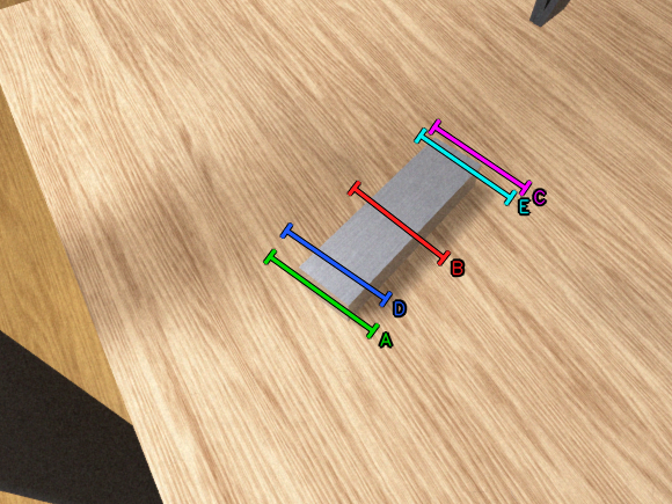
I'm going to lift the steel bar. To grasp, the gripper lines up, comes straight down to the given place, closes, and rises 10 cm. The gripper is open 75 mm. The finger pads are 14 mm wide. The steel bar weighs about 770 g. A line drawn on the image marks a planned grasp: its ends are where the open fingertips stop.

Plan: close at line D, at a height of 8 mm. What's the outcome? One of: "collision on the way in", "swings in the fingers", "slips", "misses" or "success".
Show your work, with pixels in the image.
Open fingertips: [286, 230] and [385, 299]
Way in: clear.
The fingers overlap it by 13 mm from their tips.
Width at the pads: 37 mm
Once gripped, the pads press on it about 5° from head-on.
Weight: about 770 g
Center of mass: [394, 223], 44 mm horizontally from the middle of where it's gripped
That's more twist than the pads can resist.
Answer: swings in the fingers
